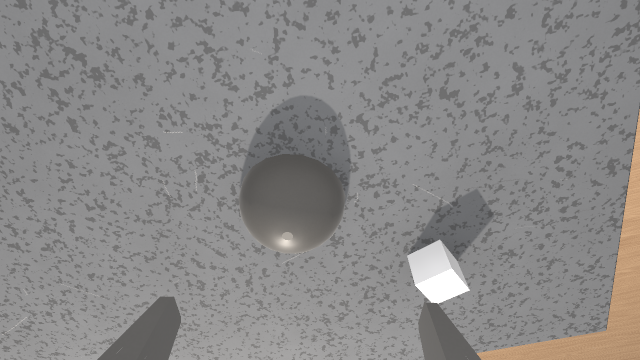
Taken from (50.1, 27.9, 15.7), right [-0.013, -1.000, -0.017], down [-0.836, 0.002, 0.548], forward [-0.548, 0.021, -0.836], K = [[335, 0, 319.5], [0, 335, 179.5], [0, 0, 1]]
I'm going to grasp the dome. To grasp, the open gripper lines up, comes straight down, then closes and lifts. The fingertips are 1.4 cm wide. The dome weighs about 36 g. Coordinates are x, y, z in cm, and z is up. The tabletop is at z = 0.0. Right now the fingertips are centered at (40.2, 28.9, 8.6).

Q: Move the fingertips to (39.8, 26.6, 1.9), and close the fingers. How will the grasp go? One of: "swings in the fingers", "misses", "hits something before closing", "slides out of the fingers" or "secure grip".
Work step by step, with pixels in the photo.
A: Open fingertips: (272, 200) and (435, 203)
Their height above the table: 1.9 cm
Way in: a finger hits the dome at (270, 220).
Answer: hits something before closing

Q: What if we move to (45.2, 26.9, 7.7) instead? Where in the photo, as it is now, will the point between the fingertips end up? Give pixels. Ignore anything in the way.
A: (362, 170)

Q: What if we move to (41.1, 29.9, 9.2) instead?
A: (261, 308)

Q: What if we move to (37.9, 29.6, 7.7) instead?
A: (286, 327)
